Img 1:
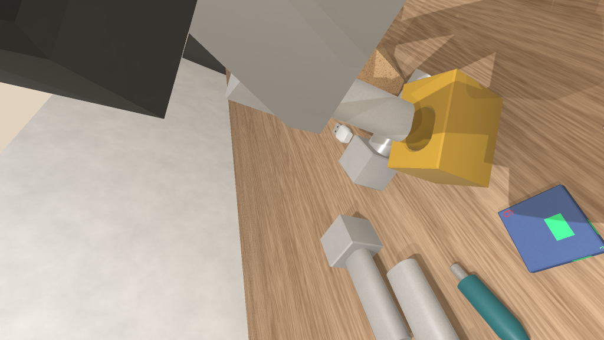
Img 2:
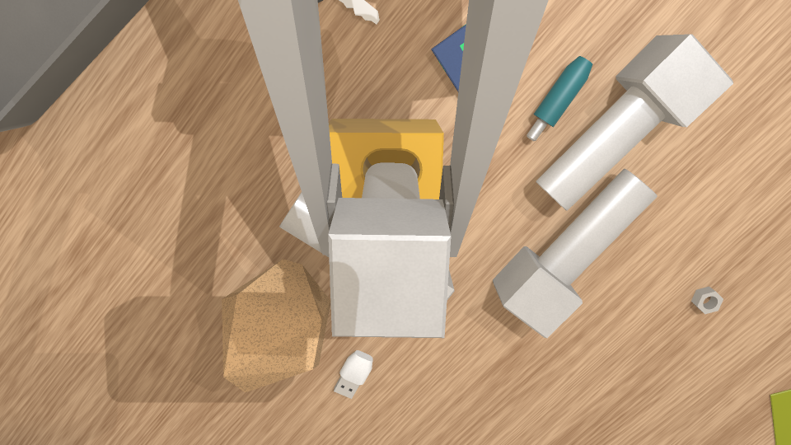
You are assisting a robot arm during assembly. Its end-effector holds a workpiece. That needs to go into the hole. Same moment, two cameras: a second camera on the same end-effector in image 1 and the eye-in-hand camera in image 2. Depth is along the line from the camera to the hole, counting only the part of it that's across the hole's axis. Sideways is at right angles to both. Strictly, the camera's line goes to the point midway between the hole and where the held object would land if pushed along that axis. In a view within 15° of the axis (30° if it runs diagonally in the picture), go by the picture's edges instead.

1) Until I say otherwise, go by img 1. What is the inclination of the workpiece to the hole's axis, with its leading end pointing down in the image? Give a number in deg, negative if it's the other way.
-2
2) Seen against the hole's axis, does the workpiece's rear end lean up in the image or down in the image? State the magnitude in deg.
Down, 2°
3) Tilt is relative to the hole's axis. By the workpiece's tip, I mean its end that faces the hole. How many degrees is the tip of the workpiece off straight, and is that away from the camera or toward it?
4°, toward the camera
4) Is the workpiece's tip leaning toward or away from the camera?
It's leaning toward the camera.
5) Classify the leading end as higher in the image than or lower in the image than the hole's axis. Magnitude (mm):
Lower, 0.5 mm
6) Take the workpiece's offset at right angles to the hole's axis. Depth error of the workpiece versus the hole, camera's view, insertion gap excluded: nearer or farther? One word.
farther
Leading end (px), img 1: (403, 122)
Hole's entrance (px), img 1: (418, 128)
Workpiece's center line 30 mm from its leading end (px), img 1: (358, 103)
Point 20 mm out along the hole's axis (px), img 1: (393, 116)
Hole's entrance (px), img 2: (391, 170)
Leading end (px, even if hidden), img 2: (391, 179)
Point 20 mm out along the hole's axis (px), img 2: (391, 181)
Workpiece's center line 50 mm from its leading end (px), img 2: (390, 226)
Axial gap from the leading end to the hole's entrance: 10.9 mm
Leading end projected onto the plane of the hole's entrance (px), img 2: (391, 173)
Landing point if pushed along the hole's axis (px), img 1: (416, 128)
